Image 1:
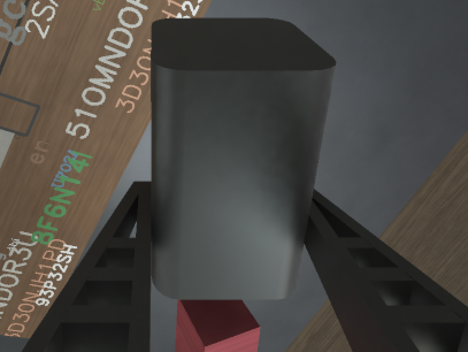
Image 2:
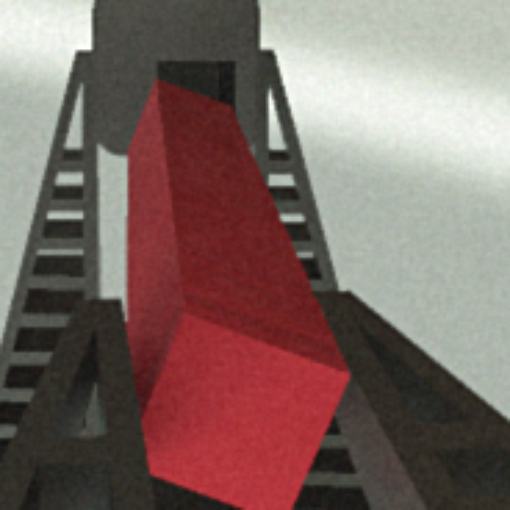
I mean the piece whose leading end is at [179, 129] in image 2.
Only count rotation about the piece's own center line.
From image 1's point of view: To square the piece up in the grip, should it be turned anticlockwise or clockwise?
Clockwise
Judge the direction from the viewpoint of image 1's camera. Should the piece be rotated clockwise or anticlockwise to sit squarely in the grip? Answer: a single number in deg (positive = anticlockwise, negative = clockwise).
-21
